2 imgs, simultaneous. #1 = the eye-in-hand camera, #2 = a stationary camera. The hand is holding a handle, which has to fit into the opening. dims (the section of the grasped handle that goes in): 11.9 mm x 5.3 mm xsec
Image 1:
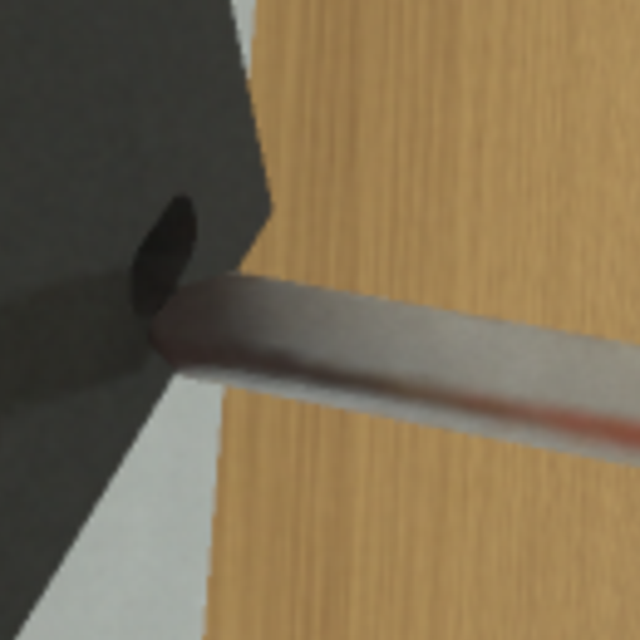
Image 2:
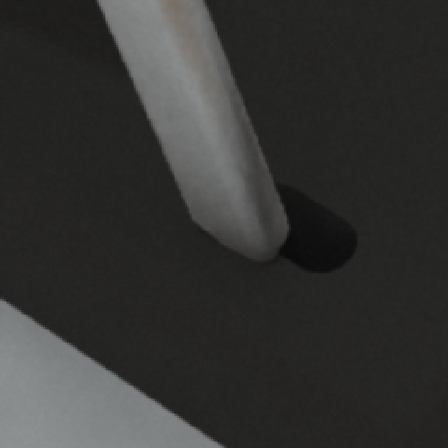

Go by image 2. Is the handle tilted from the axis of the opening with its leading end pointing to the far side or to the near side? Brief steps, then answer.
Leading end at (249, 242)
30 mm back along its center line: (170, 49)
If it were straight, that would be at (208, 69)
The difference has a component of 30.3 px to the far side
At about 8.5 px/mm, that's 30.3 / 8.5 = 3.6 mm
Its tail end leans asin(3.6 / 30) = 7° that way, so its leading end points to the near side
Final answer: near side
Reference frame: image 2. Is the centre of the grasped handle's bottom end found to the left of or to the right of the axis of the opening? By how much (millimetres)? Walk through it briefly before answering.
Leading end at (249, 242), opening at (297, 227)
Gap along the axis ≈ 0.7 mm
Pushed straight in, it lands at (250, 246)
Its miss has a component of 50.3 px left
Scale that way ≈ 9.53 px/mm
Offset = 50.3 / 9.53 = 5.3 mm
Final answer: left, 5.3 mm
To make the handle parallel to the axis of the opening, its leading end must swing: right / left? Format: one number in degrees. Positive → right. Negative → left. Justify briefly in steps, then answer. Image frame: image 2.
Leading end at (249, 242)
30 mm back along its center line: (170, 49)
If it were straight, that would be at (208, 69)
The difference has a component of 33.7 px left
At about 10.71 px/mm, that's 33.7 / 10.71 = 3.1 mm
Its tail end leans asin(3.1 / 30) = 6° that way, so its leading end points right
Final answer: -6
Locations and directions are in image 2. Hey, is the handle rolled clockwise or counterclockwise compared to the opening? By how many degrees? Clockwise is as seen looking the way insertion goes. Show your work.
Across its leading end, its midline runs from (239, 253) to (258, 232)
Matched to the opening, that would run from (239, 253) to (259, 232)
So it's rolled about 2° counterclockwise
Final answer: counterclockwise, 2°
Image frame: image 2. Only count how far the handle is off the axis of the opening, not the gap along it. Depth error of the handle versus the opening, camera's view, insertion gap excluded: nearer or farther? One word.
nearer
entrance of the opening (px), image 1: (164, 255)
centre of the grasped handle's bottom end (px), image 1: (170, 315)
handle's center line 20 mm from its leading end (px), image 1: (374, 354)
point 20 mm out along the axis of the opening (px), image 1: (382, 270)
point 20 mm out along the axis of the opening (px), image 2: (275, 116)
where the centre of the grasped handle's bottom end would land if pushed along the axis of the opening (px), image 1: (163, 315)
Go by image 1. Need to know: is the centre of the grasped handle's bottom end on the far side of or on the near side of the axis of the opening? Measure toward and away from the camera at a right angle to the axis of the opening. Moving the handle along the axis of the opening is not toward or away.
far side
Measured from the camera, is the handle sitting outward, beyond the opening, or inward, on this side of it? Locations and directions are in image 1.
Outward
